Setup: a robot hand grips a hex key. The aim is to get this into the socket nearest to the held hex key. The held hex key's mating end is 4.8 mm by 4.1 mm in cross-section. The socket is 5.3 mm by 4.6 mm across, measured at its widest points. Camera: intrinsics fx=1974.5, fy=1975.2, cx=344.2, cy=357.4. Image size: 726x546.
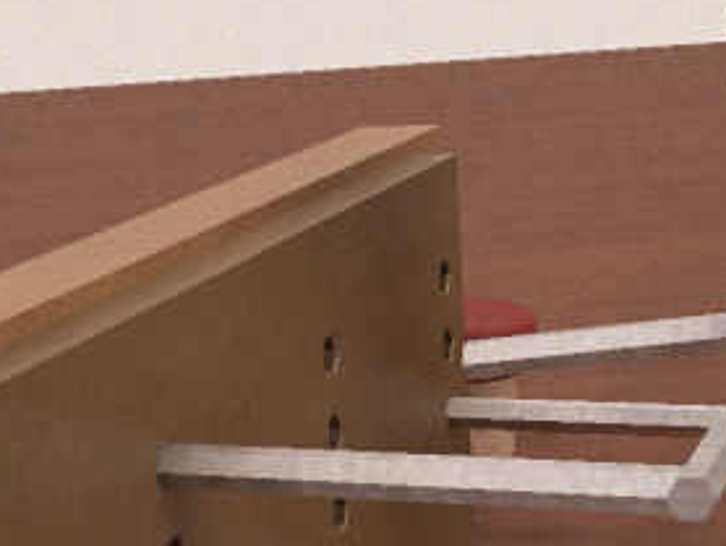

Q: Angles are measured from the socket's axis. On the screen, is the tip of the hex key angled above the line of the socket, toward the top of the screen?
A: No
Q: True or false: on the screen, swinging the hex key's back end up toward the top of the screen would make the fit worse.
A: True
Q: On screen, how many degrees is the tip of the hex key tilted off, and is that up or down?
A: 7°, down
